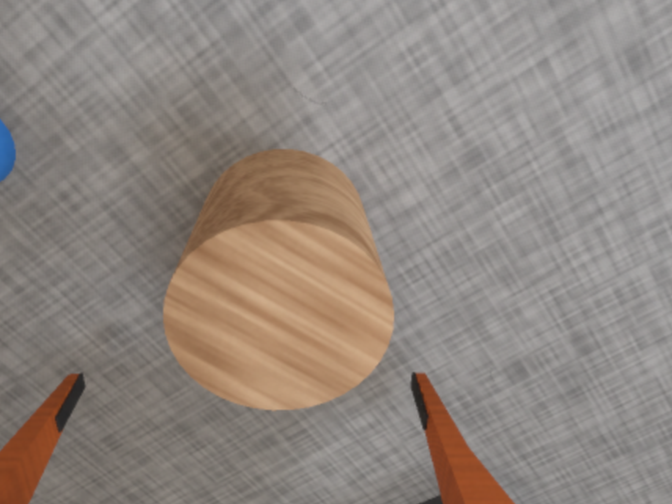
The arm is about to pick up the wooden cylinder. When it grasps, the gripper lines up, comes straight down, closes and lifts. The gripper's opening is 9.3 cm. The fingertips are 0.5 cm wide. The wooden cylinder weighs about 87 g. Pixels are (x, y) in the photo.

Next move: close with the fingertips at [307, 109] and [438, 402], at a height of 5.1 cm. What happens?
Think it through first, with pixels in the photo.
Way in: clear.
The fingers overlap it by 0.3 cm from their tips.
They only catch its edge, so the first finger pushes it aside.
Answer: A finger catches its edge, and pushes it aside.
